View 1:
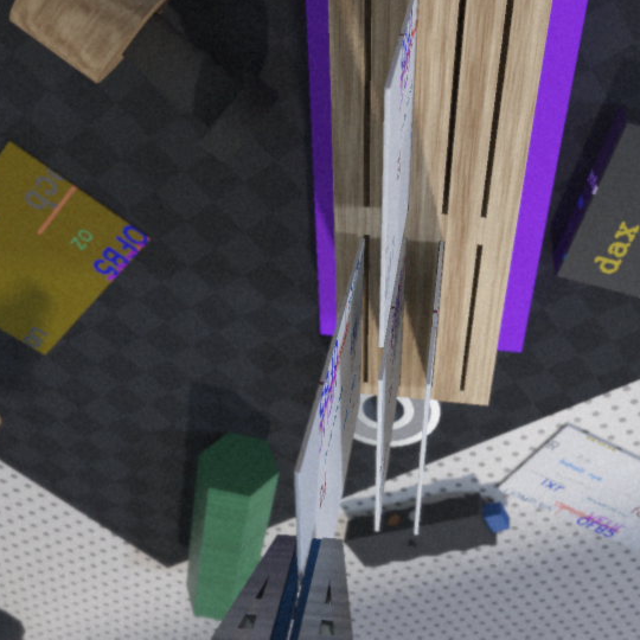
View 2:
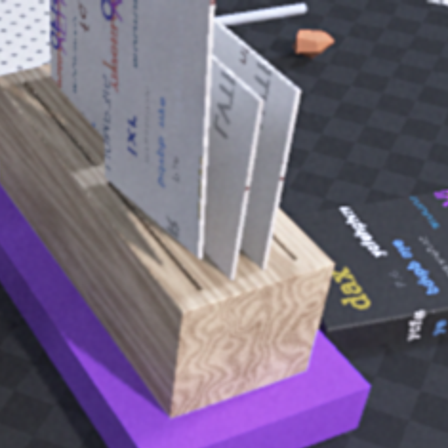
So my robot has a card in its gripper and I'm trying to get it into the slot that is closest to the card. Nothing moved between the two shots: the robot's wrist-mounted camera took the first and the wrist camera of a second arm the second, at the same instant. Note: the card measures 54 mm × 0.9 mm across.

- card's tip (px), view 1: [360, 325]
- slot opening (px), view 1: [365, 314]
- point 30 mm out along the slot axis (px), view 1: [349, 391]
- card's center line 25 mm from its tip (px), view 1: [348, 379]
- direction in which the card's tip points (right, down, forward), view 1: [0.03, -0.50, 0.86]
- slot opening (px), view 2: [151, 232]
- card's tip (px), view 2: [150, 215]
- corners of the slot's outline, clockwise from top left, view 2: [107, 183], [111, 182], [201, 287], [196, 288]
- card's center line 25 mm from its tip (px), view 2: [151, 127]
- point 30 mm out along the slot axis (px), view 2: [159, 136]
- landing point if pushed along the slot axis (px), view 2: [148, 232]
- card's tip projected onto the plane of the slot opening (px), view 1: [363, 313]

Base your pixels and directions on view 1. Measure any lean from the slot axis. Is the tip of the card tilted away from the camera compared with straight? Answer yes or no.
yes

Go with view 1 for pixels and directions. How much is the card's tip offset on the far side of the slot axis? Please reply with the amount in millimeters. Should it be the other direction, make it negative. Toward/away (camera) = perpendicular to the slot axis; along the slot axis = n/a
-0.4

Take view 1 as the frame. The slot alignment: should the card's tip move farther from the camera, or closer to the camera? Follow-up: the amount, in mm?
0.4 mm farther

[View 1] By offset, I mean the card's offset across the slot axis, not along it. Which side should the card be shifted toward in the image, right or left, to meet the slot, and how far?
Right, 0.8 mm
